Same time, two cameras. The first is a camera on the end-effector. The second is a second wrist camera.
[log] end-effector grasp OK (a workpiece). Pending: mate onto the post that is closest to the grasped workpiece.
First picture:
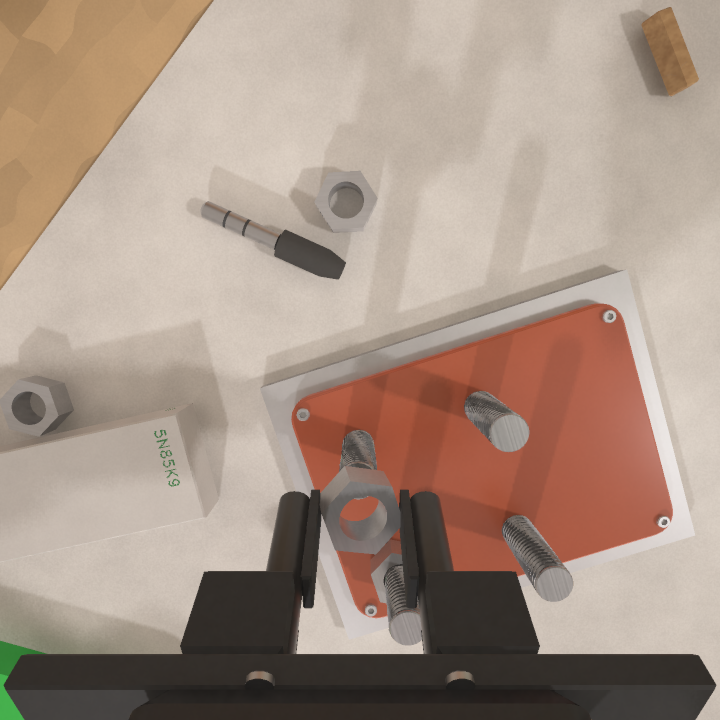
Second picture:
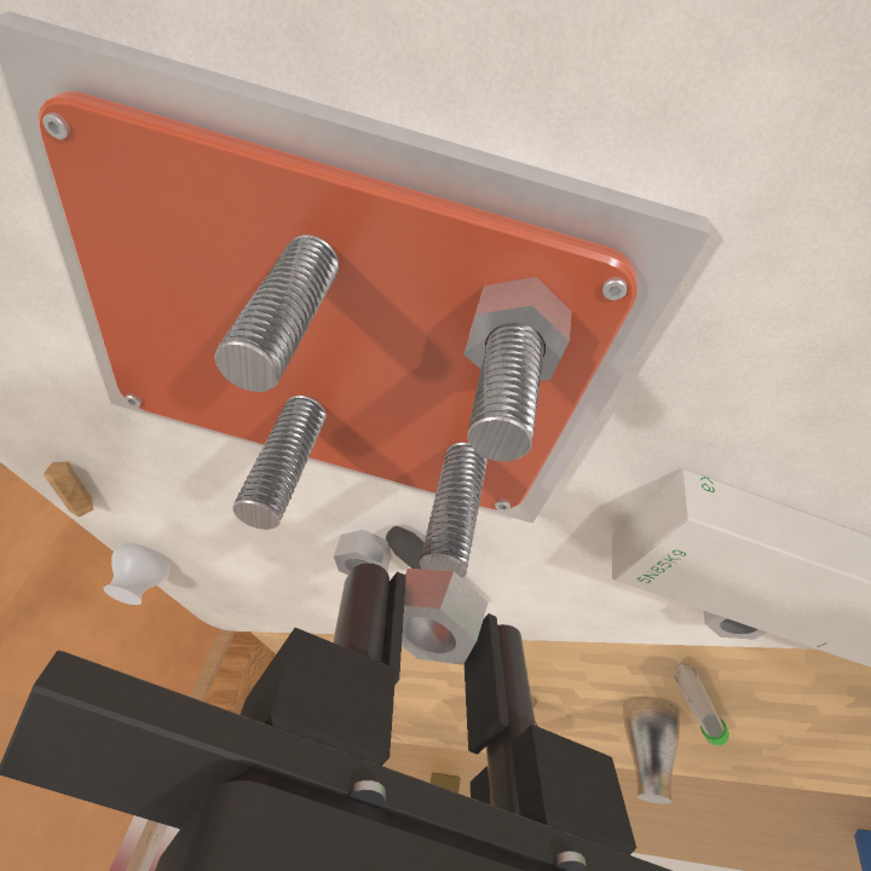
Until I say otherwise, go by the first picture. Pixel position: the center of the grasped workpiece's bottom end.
(356,500)

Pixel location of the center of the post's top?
(358,481)

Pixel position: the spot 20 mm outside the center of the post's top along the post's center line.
(357,509)

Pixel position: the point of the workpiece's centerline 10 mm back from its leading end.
(363,518)

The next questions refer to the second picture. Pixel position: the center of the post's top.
(442,569)

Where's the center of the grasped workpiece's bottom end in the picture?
(442,597)

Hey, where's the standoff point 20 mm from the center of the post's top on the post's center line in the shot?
(425,649)

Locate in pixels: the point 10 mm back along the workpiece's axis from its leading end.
(428,634)

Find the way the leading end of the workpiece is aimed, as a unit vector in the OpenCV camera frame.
[0.31, -0.60, 0.74]

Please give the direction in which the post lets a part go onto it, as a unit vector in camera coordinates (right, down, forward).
[0.20, -0.73, 0.66]

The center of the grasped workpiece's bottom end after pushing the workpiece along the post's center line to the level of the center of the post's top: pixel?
(448,565)

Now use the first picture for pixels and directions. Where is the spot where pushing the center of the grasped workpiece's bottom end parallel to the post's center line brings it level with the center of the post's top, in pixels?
(356,489)

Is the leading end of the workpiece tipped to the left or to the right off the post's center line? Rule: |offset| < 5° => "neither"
left

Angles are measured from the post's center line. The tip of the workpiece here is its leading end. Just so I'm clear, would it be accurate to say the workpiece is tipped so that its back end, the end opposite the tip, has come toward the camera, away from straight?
No

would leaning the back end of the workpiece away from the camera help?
no

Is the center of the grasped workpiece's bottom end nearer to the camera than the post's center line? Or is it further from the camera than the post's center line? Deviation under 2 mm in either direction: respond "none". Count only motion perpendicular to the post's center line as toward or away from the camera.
further

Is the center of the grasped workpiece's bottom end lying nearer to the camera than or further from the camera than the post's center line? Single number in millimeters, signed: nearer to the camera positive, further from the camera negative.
-2.5
